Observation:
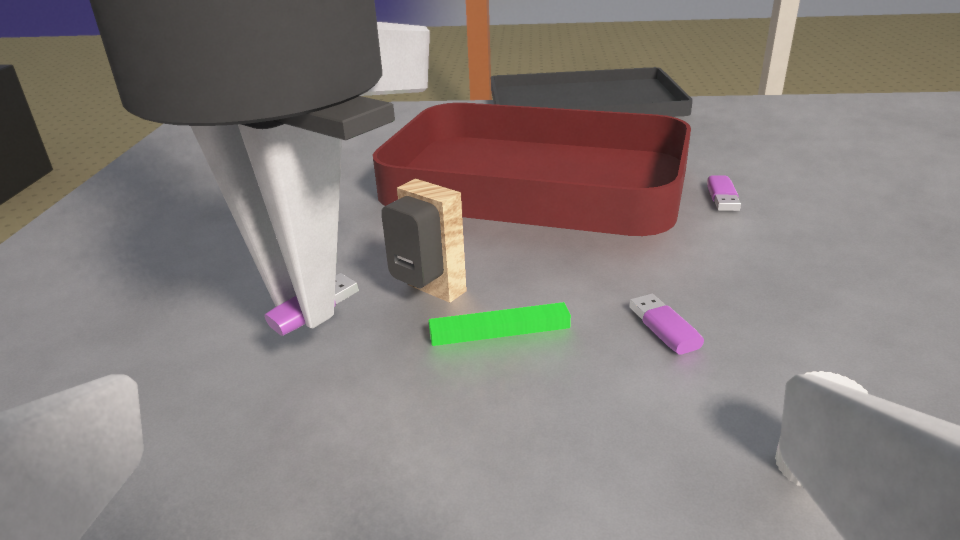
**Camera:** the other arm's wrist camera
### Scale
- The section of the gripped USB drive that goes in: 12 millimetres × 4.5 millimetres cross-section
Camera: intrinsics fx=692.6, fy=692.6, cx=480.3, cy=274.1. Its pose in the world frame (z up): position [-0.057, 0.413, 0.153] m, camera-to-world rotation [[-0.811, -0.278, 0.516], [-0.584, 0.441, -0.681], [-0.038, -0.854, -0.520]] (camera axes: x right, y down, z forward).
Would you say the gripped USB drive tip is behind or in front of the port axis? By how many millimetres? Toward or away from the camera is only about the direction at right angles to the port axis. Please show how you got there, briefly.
Leading end at (350, 281), port at (404, 262)
Gap along the axis ≈ 28.4 mm
Pushed straight in, it lands at (397, 254)
Its miss has a component of 1.6 px away from the viewer
Scale that way ≈ 1.33 px/mm
Offset = 1.6 / 1.33 = 1.2 mm
Answer: behind, 1.2 mm
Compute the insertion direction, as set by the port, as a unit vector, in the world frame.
[-0.05, -1.00, 0.00]
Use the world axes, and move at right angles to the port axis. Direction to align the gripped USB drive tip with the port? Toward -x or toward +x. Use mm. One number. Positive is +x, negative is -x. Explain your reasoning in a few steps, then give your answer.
Move toward the bottom of the picture ≈ 4.7 mm, along [-0.61, 0.03, -0.79]
Move away from the viewer ≈ -1.2 mm, along [0.79, -0.04, -0.61]
x: 4.7 × -0.61 + -1.2 × 0.79 = -3.8 mm
Answer: -3.8
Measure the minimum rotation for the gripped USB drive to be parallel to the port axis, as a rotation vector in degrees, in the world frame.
[5, 0, 8]
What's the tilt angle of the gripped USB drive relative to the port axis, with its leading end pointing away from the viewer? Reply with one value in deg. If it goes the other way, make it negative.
-9
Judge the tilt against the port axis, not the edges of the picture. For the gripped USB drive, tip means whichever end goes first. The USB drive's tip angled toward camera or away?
toward
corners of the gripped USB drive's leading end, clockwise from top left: (340, 272), (357, 282), (359, 291), (343, 280)
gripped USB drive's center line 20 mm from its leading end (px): (309, 304)
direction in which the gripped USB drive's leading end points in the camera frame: [0.71, -0.46, 0.53]
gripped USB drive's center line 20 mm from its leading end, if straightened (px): (312, 303)
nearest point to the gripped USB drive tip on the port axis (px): (357, 290)
